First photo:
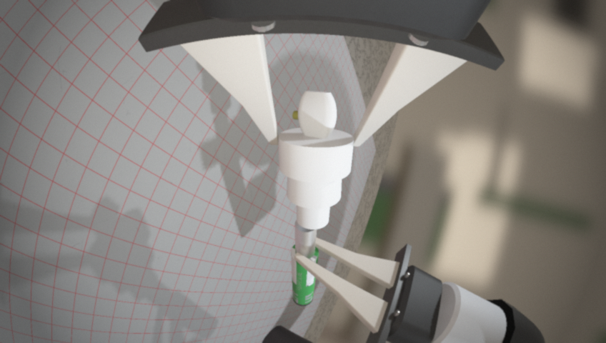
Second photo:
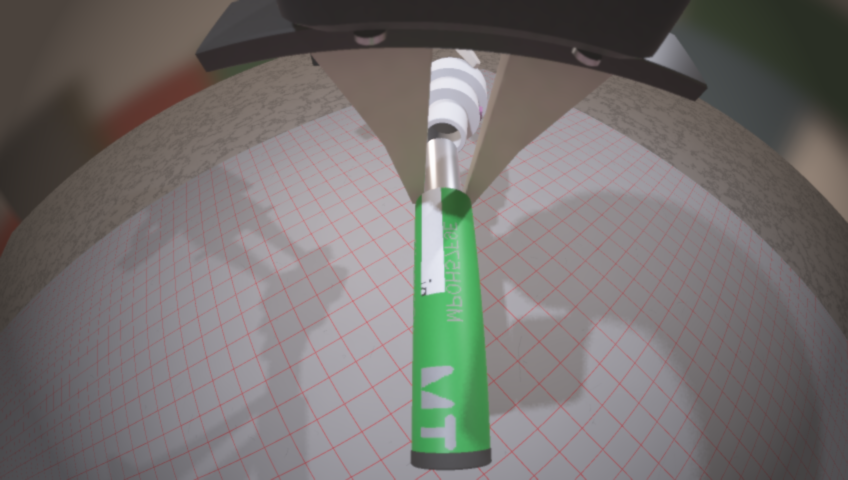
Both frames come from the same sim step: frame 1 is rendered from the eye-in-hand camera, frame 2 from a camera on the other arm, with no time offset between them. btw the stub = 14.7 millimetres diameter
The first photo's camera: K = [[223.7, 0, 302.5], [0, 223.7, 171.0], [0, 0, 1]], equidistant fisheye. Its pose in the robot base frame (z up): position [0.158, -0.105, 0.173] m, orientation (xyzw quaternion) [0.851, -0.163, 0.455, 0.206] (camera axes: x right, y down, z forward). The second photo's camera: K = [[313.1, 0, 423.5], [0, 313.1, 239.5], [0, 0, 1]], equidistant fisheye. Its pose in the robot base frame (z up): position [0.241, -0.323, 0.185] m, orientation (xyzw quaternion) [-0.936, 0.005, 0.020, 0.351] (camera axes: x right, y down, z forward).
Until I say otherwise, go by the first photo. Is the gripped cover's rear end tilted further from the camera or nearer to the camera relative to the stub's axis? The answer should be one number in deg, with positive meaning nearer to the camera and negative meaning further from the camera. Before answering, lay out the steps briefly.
Leading end at (312, 219)
50 mm back along its center line: (315, 143)
If it were straight, that would be at (316, 149)
The difference has a component of 7.3 px further from the camera
At about 0.89 px/mm, that's 7.3 / 0.89 = 8.2 mm
Its rear end leans asin(8.2 / 50) = 9° that way, so its leading end points nearer to the camera
Final answer: -9

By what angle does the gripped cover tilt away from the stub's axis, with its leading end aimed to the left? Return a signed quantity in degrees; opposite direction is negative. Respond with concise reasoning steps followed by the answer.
Leading end at (312, 219)
50 mm back along its center line: (315, 143)
If it were straight, that would be at (316, 149)
The difference has a component of 1.2 px to the left
At about 1.93 px/mm, that's 1.2 / 1.93 = 0.6 mm
Its rear end leans asin(0.6 / 50) = 1° that way, so its leading end points to the right
Final answer: -1

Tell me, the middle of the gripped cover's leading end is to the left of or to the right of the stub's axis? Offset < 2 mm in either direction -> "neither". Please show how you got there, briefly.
Leading end at (312, 219), stub at (306, 223)
Gap along the axis ≈ 4.8 mm
Pushed straight on, it lands at (312, 224)
Its miss has a component of 6.1 px to the right
Scale that way ≈ 1.54 px/mm
Offset = 6.1 / 1.54 = 4.0 mm
Final answer: Right
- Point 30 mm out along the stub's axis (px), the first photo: (307, 187)
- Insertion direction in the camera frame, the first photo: [-0.02, 0.83, 0.56]
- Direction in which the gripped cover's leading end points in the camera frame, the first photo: [-0.02, 0.91, 0.41]
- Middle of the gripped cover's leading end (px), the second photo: (443, 137)
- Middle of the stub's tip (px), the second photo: (440, 151)
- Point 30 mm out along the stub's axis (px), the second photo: (438, 114)
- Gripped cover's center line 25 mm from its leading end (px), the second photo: (447, 112)
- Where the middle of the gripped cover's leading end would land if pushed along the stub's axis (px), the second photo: (443, 144)
